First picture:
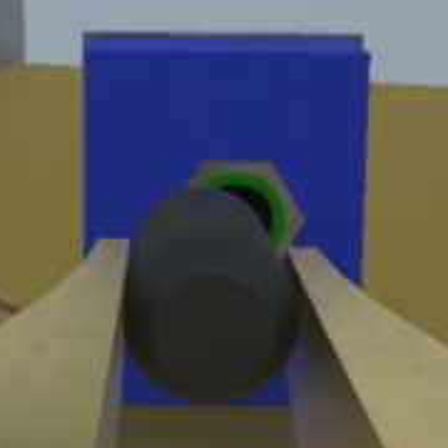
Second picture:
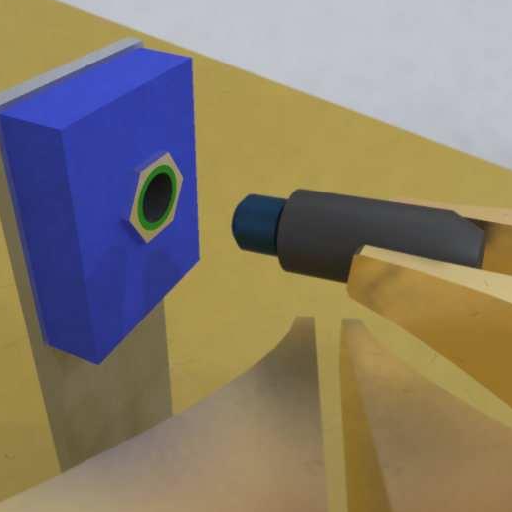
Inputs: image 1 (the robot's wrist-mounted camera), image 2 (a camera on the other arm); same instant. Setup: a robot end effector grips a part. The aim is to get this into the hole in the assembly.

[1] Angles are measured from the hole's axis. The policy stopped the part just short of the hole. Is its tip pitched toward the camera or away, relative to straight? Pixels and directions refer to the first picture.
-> Its tip is pitched away from the camera.

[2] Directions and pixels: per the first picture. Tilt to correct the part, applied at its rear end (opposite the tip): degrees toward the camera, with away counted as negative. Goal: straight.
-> -7°

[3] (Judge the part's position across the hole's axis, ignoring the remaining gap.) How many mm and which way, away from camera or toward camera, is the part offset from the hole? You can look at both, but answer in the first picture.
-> 6.7 mm toward the camera.

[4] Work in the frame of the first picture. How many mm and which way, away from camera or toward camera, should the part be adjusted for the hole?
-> 6.7 mm away from the camera.
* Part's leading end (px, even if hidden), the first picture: (199, 236)
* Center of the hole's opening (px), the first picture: (235, 220)
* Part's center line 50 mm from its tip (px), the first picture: (211, 321)
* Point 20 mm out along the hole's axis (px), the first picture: (242, 255)
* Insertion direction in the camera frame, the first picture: [0.03, -0.15, 0.99]
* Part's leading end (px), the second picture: (240, 220)
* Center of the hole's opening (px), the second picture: (157, 197)
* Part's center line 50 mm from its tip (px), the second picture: (453, 257)
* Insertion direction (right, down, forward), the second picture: [-0.92, -0.25, 0.31]
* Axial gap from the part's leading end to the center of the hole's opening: 28.4 mm
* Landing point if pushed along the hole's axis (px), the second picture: (140, 191)
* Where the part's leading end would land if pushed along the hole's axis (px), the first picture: (196, 189)
